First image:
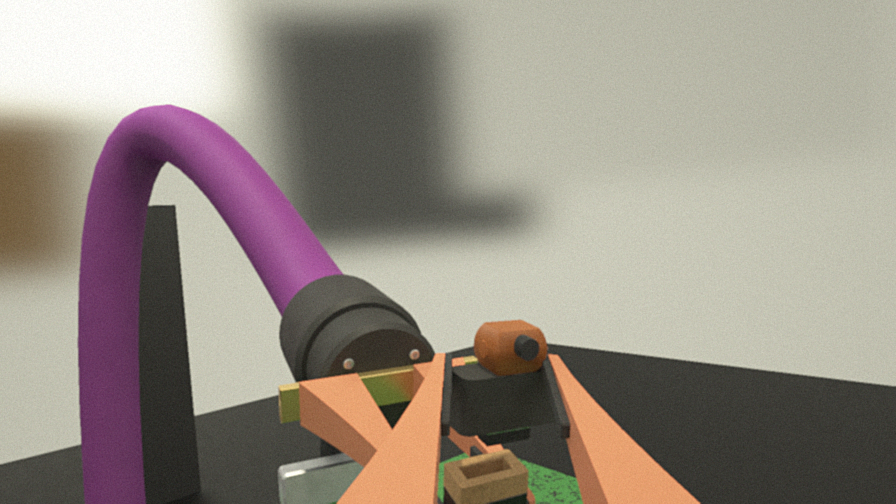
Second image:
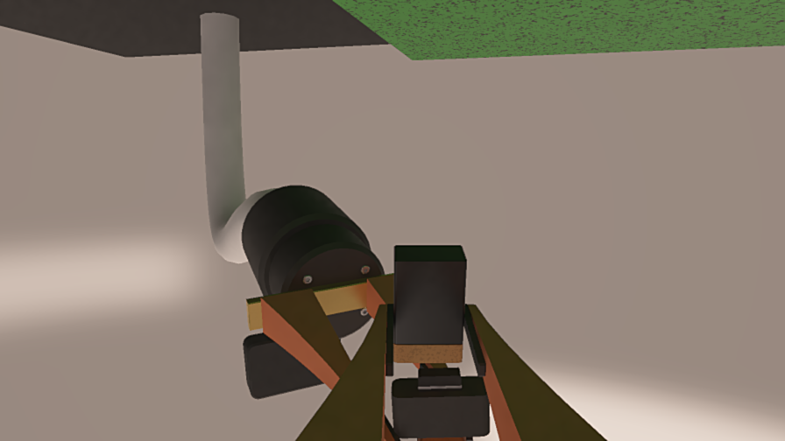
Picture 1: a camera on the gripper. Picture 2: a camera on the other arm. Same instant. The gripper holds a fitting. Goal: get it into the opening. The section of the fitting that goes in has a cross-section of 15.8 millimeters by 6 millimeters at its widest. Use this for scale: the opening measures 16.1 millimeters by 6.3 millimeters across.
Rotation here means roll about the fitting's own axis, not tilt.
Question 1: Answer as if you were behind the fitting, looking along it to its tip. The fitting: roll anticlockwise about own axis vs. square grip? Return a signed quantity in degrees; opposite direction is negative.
27

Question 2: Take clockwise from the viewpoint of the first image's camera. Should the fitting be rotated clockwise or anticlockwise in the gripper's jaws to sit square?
Clockwise

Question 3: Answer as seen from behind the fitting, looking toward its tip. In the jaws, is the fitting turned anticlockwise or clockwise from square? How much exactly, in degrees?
27 degrees anticlockwise
